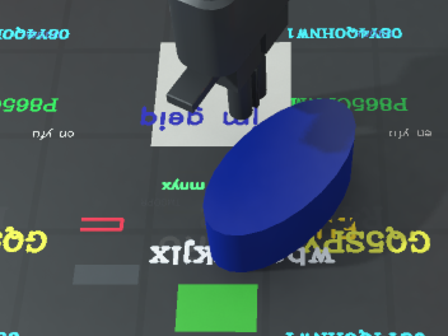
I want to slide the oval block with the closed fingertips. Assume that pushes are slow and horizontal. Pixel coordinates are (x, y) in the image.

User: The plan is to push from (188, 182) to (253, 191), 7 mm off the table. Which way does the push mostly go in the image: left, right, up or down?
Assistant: right

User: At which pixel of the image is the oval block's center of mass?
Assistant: (281, 184)

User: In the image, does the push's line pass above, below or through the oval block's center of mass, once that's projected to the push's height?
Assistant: Through it

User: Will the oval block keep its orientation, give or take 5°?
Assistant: Yes
